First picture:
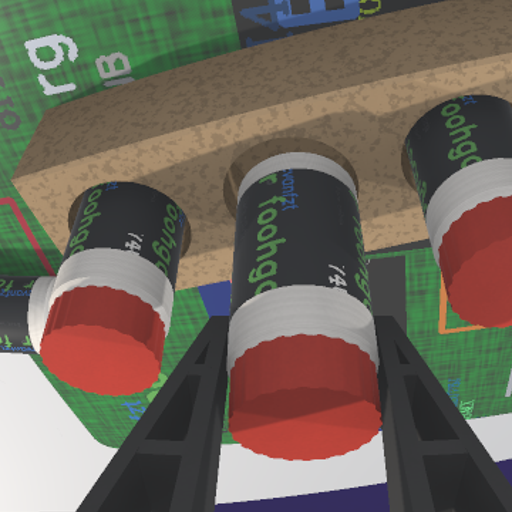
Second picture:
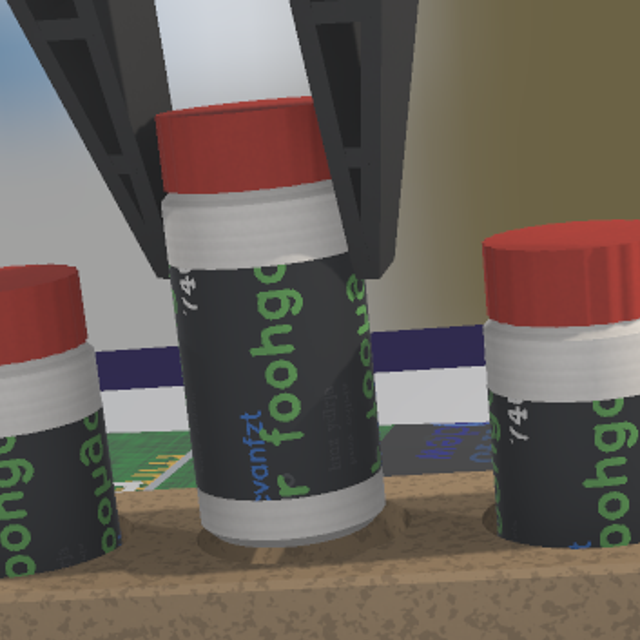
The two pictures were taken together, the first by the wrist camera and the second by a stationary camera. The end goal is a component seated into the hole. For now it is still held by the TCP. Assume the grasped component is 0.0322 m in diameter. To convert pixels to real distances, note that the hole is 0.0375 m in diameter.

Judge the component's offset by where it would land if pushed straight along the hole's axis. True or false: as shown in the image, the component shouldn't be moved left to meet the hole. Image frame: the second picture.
True
